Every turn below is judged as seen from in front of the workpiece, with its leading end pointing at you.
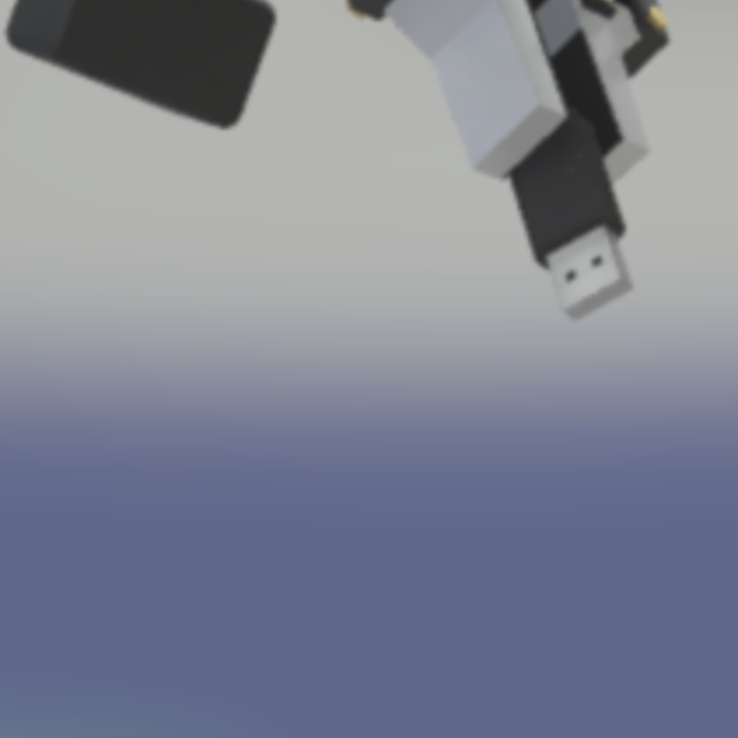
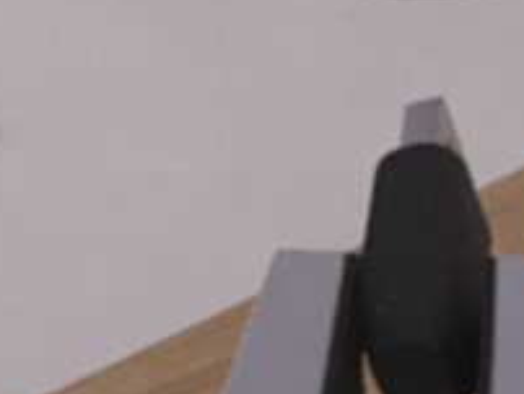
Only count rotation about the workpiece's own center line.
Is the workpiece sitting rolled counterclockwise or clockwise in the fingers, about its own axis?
Clockwise
